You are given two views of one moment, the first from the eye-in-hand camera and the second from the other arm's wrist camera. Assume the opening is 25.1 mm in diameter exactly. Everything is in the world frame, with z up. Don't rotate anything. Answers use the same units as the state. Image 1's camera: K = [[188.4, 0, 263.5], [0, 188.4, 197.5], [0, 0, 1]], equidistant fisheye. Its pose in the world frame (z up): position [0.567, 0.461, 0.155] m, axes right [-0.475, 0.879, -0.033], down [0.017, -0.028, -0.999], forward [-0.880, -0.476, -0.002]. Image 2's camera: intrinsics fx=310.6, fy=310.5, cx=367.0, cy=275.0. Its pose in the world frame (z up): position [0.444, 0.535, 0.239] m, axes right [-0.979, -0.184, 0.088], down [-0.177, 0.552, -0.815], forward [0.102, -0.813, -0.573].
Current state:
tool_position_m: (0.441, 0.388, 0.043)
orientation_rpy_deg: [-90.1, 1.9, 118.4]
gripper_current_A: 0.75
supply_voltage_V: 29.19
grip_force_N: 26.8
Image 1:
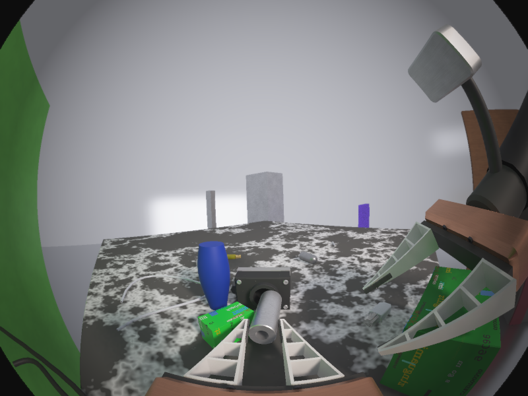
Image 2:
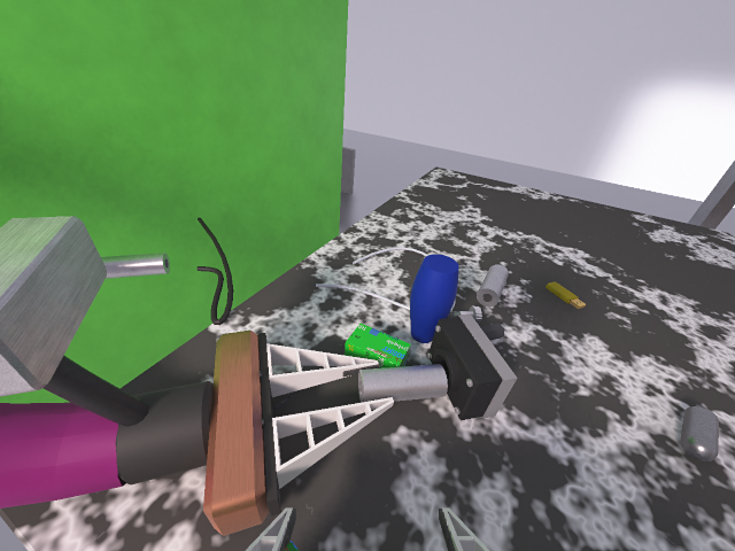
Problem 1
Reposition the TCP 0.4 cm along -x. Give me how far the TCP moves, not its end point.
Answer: (-0.004, 0.000, 0.000)
